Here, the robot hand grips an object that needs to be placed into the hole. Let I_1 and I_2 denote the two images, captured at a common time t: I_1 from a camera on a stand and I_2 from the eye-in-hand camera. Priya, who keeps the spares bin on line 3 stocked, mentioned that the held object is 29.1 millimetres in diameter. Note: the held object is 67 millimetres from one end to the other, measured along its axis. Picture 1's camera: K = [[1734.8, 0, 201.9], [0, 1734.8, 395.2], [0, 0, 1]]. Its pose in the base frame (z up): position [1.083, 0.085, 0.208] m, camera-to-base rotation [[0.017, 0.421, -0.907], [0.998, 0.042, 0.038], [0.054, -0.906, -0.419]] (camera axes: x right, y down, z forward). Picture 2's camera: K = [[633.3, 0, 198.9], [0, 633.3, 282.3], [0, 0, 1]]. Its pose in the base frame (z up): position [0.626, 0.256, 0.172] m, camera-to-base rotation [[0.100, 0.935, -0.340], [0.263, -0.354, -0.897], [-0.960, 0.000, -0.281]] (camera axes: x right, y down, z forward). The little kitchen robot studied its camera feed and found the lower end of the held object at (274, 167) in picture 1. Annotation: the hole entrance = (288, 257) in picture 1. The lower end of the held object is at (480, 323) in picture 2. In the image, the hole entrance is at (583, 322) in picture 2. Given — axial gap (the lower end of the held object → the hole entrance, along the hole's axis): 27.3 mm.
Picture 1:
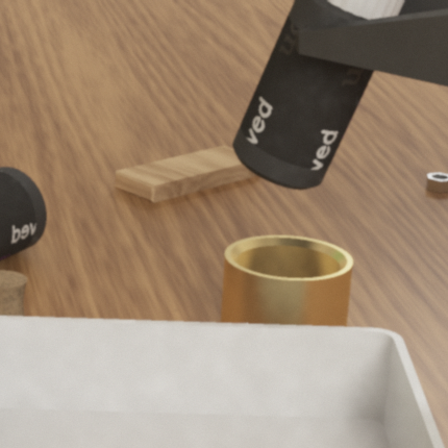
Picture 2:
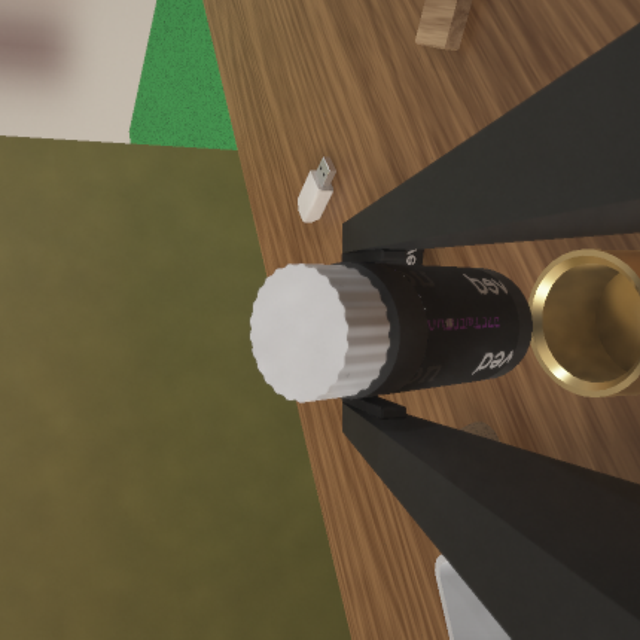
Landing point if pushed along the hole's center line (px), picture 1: (268, 253)
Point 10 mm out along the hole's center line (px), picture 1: (291, 225)
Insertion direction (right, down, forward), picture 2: [0.96, 0.00, 0.28]
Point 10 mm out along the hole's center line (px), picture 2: (553, 323)
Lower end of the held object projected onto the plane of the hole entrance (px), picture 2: (563, 321)
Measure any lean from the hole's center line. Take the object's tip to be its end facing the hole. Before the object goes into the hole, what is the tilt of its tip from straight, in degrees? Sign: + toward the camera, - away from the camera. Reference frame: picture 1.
-5.0°
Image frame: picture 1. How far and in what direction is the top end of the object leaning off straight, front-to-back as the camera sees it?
5.0° toward the camera
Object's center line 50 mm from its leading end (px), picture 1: (343, 16)
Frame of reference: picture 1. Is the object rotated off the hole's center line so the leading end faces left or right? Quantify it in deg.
Left, 18.9°
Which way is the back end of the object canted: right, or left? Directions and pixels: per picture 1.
It's canted right.
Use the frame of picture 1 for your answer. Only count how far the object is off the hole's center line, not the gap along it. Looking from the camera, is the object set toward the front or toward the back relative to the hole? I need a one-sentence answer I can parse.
It is set toward the back.
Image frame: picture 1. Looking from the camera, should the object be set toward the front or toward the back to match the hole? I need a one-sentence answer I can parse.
It should be set toward the front.
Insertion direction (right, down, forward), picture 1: [-0.05, 0.91, 0.42]
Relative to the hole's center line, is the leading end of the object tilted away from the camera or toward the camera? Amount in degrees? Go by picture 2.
Away, 19.5°
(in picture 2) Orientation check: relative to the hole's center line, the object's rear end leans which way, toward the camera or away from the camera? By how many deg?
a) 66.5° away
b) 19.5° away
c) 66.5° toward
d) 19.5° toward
d
